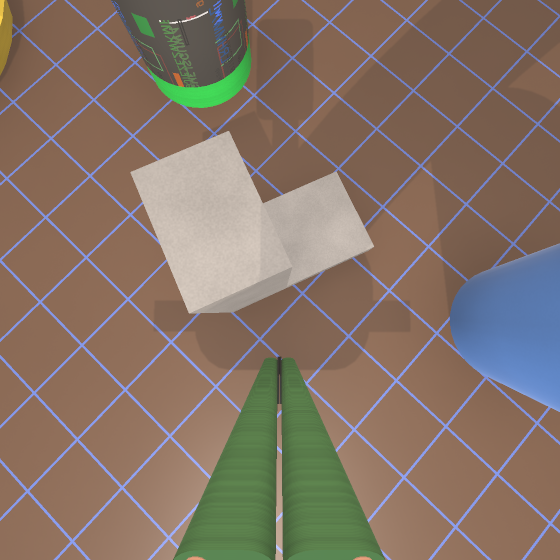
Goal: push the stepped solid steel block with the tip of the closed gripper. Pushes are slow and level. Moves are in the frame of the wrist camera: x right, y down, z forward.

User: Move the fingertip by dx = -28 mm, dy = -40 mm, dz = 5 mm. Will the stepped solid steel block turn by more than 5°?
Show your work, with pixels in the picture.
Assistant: The push goes from (279, 369) to (224, 288).
In the picture, it goes mostly up.
The center of mass is at (248, 243). Projected to the push's height, it's at (253, 254).
The push's line passes left of the center of mass.
Pushing up, left of the center of mass, turns it clockwise.
Answer: Yes

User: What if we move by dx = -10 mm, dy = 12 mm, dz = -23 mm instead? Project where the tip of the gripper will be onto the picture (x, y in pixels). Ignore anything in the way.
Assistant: (255, 416)
